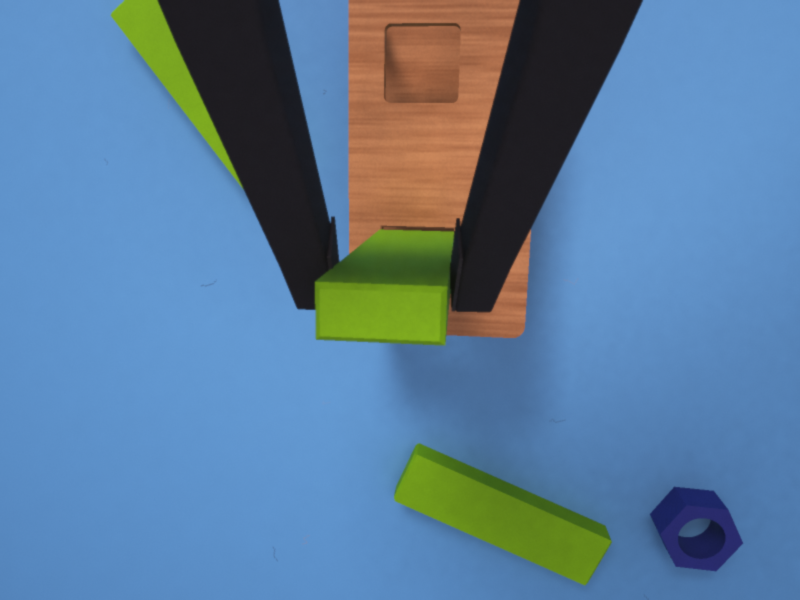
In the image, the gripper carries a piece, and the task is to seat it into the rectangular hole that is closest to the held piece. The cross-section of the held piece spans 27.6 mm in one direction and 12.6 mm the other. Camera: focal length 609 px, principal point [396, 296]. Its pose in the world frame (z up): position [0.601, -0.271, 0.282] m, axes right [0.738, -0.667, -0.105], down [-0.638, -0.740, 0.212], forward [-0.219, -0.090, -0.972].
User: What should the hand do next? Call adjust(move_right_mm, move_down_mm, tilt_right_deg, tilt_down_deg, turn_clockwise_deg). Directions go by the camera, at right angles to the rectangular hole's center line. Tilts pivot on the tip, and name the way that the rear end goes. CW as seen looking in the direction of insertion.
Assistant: adjust(-0.1, 0.0, 0, 0, 0)
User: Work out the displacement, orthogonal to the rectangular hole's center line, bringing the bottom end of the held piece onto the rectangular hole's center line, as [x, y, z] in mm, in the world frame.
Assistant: [-0.1, 0.1, 0.0]
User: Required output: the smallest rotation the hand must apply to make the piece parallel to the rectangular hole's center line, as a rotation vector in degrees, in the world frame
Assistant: [0, 0, 0]
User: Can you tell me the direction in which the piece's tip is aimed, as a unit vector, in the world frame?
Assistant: [0.00, 0.00, -1.00]
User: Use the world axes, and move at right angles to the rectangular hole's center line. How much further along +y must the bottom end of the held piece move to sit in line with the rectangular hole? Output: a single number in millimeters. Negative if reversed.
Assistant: 0.1
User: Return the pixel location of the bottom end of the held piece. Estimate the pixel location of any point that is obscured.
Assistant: [416, 247]
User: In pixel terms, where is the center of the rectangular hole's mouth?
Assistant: [417, 244]
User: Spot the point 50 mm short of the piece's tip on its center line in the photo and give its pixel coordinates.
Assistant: [403, 270]
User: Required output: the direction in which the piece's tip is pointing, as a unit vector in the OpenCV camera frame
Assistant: [0.11, -0.21, 0.97]
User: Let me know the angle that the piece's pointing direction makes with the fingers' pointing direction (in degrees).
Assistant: 49°
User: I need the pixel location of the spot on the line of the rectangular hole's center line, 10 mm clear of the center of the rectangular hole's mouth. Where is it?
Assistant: [415, 248]
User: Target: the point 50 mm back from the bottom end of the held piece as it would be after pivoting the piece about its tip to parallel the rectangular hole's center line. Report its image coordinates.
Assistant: [403, 269]
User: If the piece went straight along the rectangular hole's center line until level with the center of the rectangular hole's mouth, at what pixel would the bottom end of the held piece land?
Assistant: [417, 244]
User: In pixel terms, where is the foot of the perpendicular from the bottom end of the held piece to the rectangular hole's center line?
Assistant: [416, 247]
